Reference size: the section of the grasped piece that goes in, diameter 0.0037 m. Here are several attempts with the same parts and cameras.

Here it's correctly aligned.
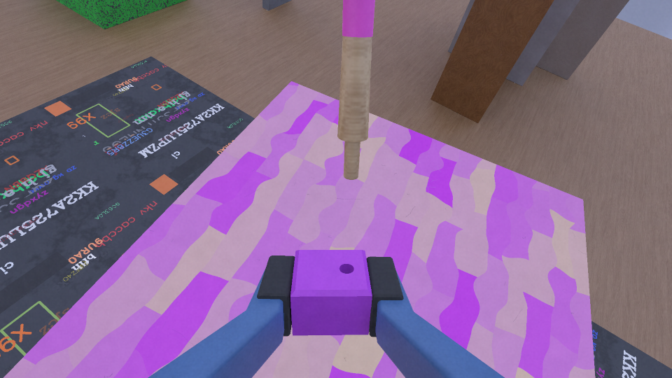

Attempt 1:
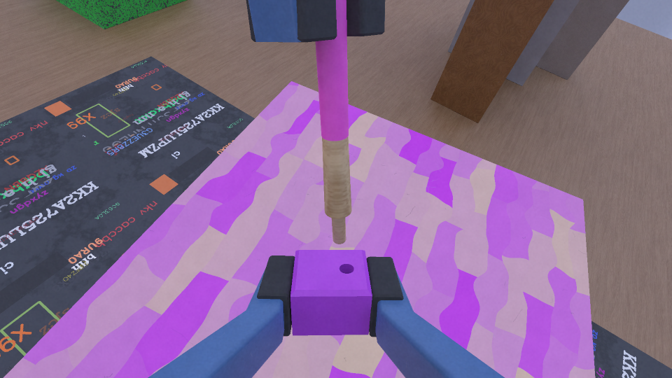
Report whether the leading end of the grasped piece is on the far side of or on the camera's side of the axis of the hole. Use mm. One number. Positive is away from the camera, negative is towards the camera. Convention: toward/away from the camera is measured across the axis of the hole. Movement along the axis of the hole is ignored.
+1.7

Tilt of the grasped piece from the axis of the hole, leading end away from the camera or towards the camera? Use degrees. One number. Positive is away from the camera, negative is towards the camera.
+6
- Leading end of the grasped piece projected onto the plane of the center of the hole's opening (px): (338, 264)
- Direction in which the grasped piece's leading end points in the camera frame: [0.03, 0.83, 0.56]
